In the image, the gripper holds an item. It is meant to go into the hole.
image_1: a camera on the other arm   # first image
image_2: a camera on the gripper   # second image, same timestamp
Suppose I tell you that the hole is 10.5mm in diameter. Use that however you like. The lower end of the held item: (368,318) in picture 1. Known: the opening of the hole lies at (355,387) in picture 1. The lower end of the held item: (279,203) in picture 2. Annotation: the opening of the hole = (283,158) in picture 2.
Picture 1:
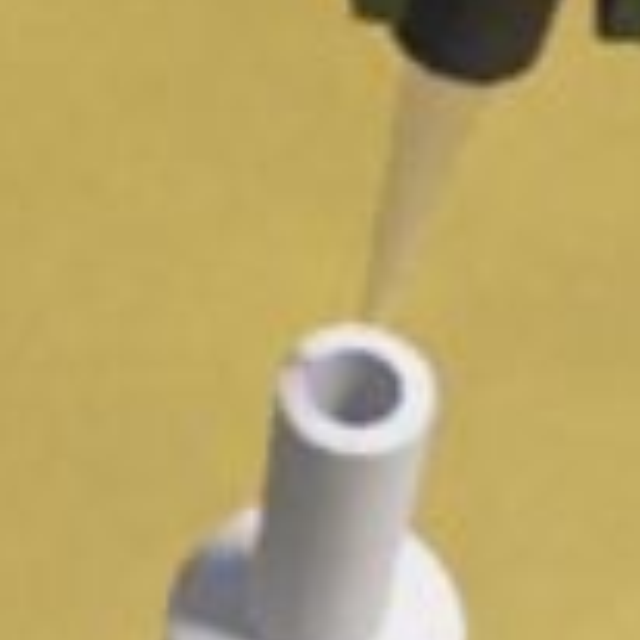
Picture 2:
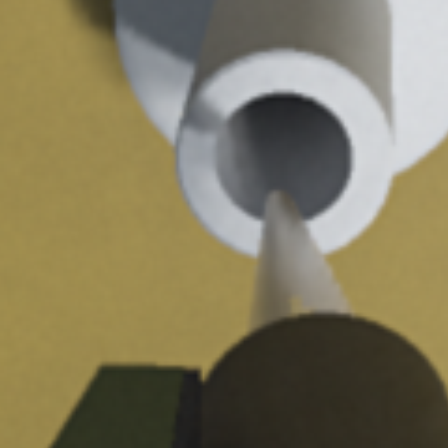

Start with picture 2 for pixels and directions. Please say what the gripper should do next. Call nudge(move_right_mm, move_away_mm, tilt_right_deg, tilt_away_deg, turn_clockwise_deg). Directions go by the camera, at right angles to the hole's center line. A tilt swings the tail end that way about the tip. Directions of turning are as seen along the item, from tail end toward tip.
nudge(-0.1, 0.1, -5, 1, 0)
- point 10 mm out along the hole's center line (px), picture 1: (365,329)
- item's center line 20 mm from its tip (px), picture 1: (410,192)
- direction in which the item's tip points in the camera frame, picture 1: [-0.18, 0.51, 0.84]
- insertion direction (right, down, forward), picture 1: [-0.09, 0.51, 0.85]
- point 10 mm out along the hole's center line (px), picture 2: (278,198)
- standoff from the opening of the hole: 11.7 mm
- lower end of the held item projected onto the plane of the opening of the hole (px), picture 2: (285,157)
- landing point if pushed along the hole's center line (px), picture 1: (356,386)
